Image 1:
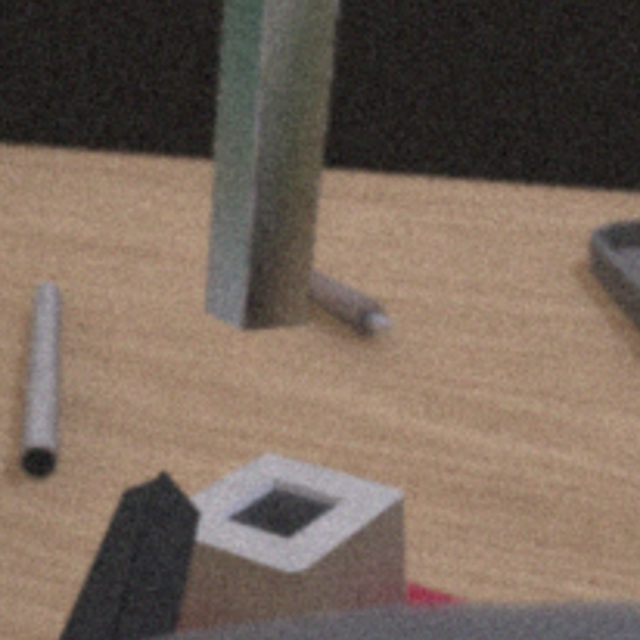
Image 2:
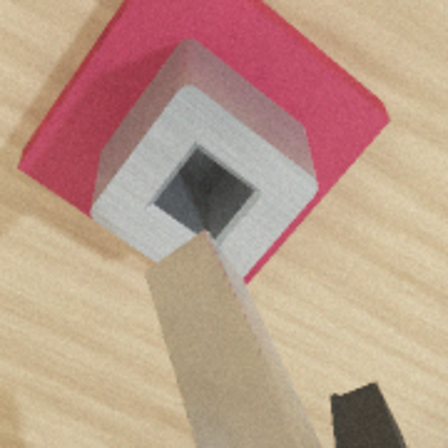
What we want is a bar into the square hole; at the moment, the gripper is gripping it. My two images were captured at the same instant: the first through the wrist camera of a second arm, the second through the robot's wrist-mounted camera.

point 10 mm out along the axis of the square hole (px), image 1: (275, 441)
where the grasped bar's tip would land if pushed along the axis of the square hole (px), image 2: (194, 193)

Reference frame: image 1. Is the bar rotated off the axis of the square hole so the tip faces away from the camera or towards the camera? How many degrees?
towards, 3°

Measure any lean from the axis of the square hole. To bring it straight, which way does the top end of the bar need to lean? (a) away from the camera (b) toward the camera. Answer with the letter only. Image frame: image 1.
b
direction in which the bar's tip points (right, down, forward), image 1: [-0.13, 0.93, 0.34]
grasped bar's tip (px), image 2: (195, 279)
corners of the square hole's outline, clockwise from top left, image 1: (223, 514), (274, 482), (336, 500), (287, 534)

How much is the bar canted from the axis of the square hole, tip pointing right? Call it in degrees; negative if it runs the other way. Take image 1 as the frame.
-9

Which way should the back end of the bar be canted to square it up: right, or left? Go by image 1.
It should be canted left.
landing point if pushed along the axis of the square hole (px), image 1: (270, 503)
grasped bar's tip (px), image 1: (255, 317)
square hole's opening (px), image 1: (280, 507)
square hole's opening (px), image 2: (204, 200)
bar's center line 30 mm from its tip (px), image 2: (239, 392)
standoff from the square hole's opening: 27.3 mm

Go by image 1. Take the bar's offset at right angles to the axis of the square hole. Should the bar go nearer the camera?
Yes

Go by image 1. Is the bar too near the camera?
No

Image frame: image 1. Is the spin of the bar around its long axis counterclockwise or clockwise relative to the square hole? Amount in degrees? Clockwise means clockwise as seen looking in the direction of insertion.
clockwise, 19°

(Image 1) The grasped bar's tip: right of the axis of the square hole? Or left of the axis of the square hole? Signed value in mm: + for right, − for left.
-1.3

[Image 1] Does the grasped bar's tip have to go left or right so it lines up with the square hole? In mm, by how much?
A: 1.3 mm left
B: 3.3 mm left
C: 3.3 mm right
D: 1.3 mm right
D

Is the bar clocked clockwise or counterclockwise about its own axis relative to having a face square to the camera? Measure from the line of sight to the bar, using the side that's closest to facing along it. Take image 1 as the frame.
counterclockwise
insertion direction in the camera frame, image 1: [0.02, 0.91, 0.42]
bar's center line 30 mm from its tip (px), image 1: (274, 77)
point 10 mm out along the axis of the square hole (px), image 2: (204, 229)
